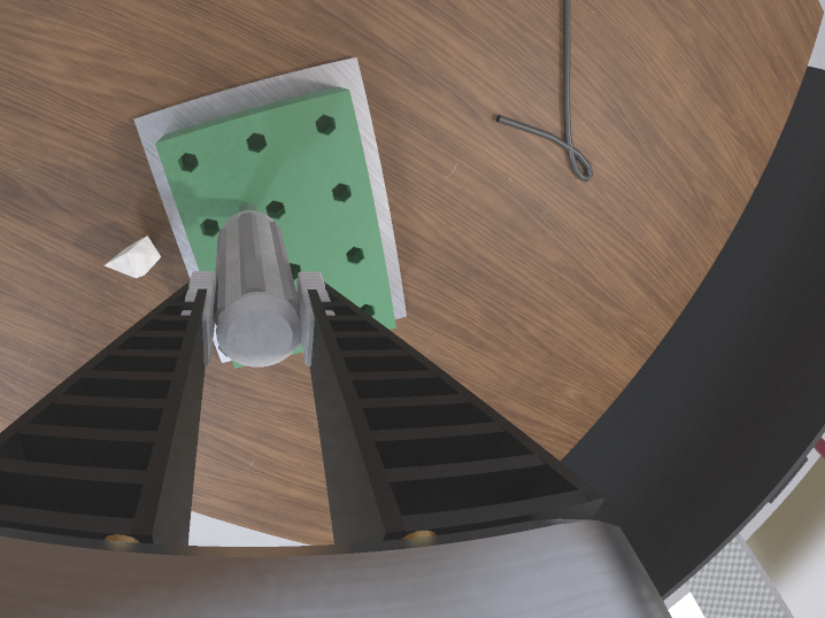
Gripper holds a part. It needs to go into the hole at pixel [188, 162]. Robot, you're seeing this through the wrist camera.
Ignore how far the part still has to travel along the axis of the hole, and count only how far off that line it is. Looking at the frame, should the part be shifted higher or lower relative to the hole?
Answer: Higher

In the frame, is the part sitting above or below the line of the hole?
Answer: Below

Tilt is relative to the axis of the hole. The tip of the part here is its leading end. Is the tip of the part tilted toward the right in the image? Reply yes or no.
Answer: no

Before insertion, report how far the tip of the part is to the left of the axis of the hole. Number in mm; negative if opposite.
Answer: -28.3

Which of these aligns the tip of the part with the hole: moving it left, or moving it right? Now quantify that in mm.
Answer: 28.3 mm left

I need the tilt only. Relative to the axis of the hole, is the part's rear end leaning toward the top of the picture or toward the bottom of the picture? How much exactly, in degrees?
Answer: 1.5° down

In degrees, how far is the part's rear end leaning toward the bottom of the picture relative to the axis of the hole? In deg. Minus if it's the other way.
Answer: +1.5

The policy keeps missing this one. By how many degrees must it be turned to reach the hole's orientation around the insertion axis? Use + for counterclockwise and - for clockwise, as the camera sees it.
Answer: 16.1°

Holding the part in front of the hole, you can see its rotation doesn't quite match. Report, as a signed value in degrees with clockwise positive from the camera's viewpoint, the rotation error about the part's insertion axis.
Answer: +16.1 degrees
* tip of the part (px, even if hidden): (247, 210)
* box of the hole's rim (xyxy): [178, 153, 198, 172]
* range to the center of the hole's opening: 24.4 cm
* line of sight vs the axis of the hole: 13.4°
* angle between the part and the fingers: 3.3°

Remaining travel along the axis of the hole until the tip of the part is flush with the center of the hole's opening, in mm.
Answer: Hard to tell from nearly end-on: roughly 0 to 21 mm. A side view would settle it.
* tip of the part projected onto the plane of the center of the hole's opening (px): (247, 208)
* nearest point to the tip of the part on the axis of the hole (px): (187, 164)
